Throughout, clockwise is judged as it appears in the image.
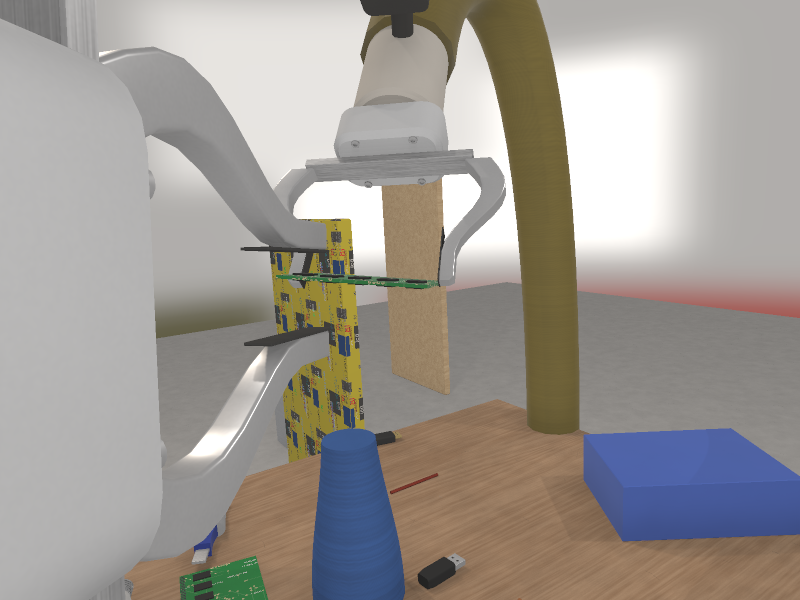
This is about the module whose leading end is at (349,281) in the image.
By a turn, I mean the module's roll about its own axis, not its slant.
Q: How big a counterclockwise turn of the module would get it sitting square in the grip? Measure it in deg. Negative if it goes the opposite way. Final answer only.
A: 5
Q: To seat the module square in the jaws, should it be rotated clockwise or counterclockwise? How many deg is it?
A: 5 degrees counterclockwise
